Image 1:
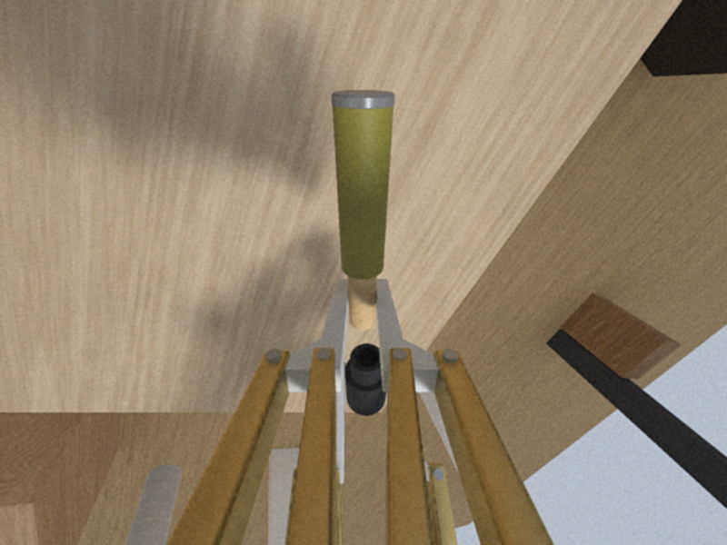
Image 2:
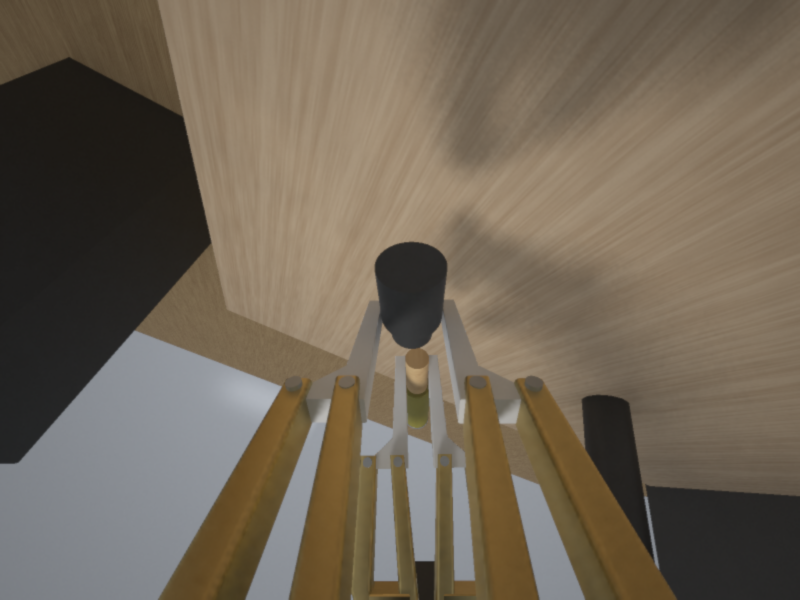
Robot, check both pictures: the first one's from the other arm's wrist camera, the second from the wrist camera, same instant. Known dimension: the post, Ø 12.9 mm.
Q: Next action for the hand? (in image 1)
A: Move the held component 2.7 mm left and 1.5 mm away from the camera. Then push it straight on.
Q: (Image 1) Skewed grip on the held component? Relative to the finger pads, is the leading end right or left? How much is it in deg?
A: 0°
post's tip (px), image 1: x=362, y=320
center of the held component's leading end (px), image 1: x=366, y=356
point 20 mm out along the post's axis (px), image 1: x=362, y=345
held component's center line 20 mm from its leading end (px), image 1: x=366, y=376
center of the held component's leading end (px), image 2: x=411, y=331
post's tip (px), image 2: x=417, y=358
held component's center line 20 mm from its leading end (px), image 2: x=411, y=304
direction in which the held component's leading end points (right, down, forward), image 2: [0.04, 0.64, 0.77]
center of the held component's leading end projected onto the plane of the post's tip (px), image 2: x=412, y=360
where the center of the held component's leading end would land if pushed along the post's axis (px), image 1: x=367, y=322
